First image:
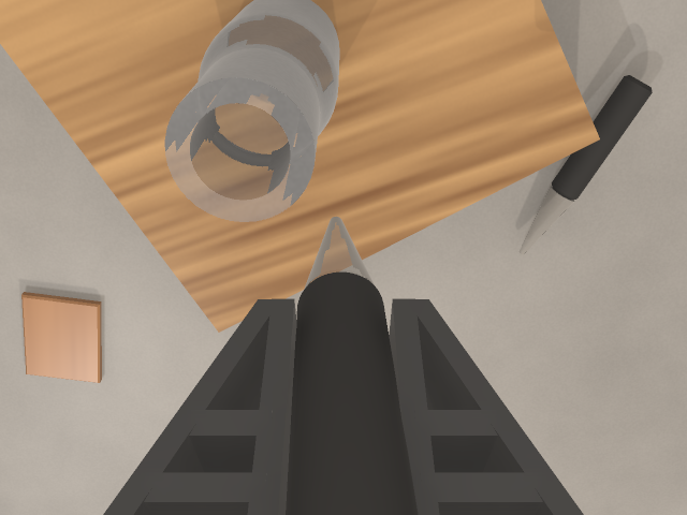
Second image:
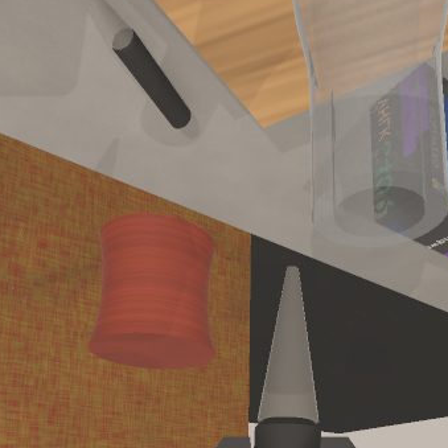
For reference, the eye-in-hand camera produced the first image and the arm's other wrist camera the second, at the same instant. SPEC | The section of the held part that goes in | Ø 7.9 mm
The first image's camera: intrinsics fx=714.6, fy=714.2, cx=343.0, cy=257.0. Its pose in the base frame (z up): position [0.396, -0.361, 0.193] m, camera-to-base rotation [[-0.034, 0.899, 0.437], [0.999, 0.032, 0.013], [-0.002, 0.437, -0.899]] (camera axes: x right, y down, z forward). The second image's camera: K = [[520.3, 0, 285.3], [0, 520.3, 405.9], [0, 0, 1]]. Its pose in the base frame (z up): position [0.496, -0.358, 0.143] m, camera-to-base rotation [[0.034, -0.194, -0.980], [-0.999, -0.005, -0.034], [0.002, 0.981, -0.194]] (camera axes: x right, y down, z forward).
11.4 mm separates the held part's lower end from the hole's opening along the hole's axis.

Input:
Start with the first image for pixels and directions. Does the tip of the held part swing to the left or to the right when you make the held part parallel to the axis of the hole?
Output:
Right
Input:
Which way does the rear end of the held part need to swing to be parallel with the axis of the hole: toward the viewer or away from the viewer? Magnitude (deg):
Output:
1° away
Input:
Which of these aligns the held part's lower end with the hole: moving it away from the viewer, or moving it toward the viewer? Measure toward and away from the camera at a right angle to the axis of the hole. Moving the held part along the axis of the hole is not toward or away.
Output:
Toward
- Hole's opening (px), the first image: (240, 153)
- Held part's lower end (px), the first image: (336, 222)
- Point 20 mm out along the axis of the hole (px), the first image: (216, 208)
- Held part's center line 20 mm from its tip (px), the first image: (340, 300)
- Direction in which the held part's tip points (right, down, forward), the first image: [-0.03, -0.44, 0.90]
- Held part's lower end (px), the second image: (292, 268)
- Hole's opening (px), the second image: (379, 214)
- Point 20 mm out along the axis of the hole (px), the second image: (384, 341)
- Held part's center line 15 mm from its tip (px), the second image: (289, 376)
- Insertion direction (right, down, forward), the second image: [0.00, -0.98, 0.19]
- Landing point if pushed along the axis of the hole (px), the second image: (292, 192)
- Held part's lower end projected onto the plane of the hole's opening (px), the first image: (336, 190)
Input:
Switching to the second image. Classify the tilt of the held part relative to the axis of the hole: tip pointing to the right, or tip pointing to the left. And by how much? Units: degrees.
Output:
2° right
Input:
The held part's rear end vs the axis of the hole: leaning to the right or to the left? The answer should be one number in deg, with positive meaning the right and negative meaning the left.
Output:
-2
